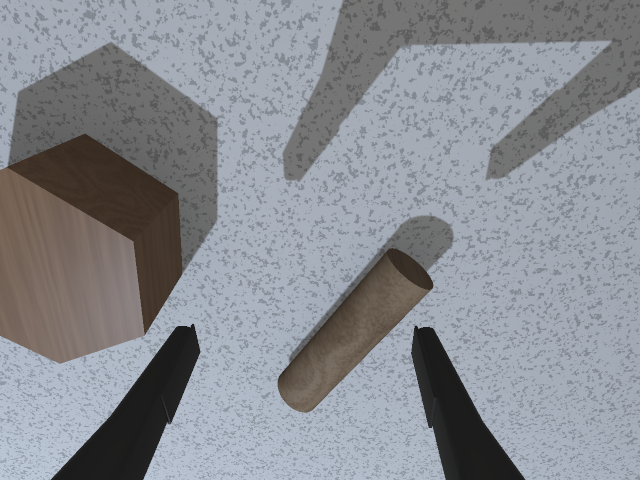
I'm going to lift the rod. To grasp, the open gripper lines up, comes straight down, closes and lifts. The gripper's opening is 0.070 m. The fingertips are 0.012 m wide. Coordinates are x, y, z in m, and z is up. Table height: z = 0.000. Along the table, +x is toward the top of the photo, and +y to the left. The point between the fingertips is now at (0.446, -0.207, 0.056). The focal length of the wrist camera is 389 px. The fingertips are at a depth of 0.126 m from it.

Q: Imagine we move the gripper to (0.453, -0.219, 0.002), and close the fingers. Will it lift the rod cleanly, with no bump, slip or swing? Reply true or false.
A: false

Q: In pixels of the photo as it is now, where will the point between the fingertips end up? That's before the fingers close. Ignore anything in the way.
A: (340, 239)

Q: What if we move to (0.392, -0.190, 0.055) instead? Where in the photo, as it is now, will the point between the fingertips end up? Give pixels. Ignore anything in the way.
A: (265, 438)
